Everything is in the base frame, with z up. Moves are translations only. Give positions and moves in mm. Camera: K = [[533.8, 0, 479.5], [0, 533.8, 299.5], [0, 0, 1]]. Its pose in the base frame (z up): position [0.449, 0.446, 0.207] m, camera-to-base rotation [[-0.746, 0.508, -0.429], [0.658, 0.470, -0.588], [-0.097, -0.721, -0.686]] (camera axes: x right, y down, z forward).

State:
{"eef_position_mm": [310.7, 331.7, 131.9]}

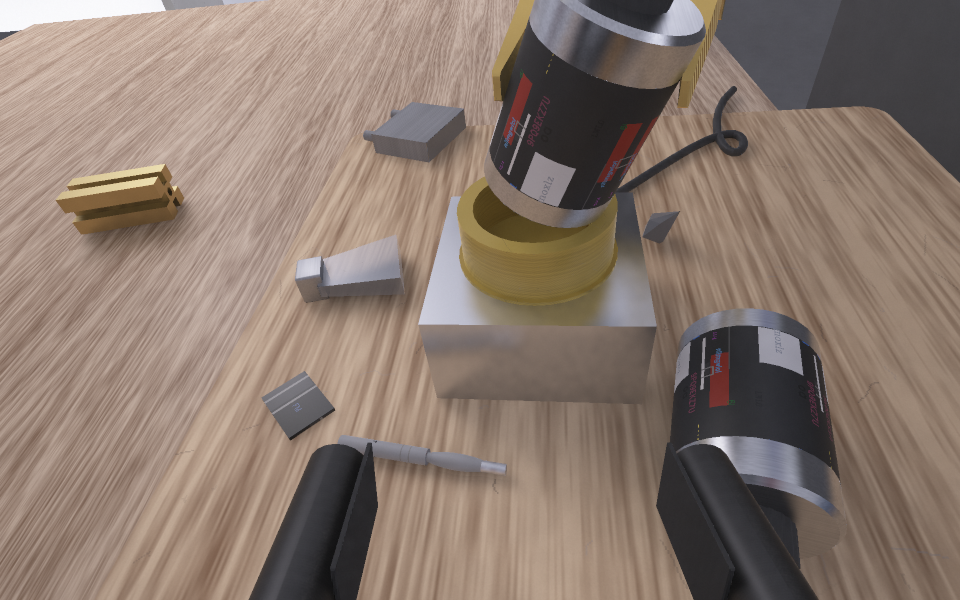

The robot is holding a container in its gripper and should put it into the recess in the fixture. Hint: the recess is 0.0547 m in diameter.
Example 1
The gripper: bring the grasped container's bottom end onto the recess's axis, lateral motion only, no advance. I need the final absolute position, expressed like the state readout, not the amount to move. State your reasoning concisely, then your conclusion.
Now at [310.7, 331.7, 131.9]
Move by [0.9, -4.8, 0.0]
x: 310.7 + 0.9 = 311.6
y: 331.7 - 4.8 = 326.9
z: 131.9 + 0.0 = 131.9
=> [311.6, 326.9, 131.9]
